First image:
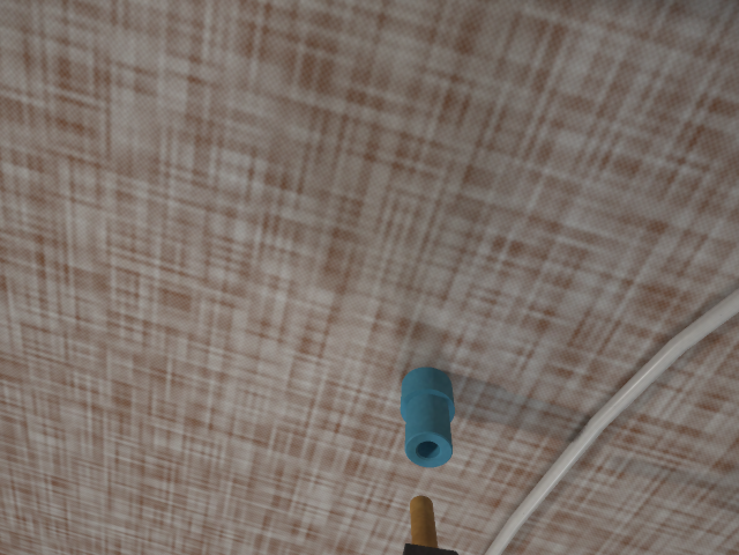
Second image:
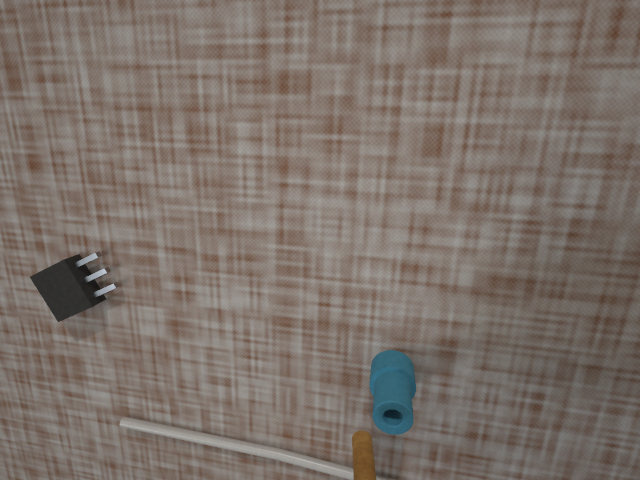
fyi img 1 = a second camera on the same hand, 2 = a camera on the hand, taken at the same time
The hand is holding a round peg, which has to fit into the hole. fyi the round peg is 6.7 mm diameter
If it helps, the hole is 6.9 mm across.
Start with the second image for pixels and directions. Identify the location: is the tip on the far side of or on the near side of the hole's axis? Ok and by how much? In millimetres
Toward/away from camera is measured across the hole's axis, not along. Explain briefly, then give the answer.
The second image: tip at (361, 438), hole at (392, 418)
The first image: tip at (421, 504), hole at (428, 451)
Let g be the gap along the axis, d the offset away from the second image's camera, and s the offset to the right in the second image
s ≈ -10.3 mm
In the second image it looks 6.8 mm out along the axis: 0.66 g + 0.75 d + 0.04 s = 6.8
In the first image it looks -2.6 mm across the axis (right is positive): 0.95 d + 0.3 s = -2.6
Solving: g = 10.3 mm, d = 0.5 mm
Answer: far side, 0.5 mm
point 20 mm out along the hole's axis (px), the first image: (430, 511)
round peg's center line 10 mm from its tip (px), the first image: (423, 535)
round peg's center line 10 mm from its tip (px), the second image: (363, 465)
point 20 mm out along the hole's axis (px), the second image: (393, 466)
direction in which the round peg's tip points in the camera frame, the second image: [0.05, -0.29, 0.96]
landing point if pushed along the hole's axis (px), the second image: (364, 416)
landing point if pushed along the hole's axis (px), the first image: (421, 474)
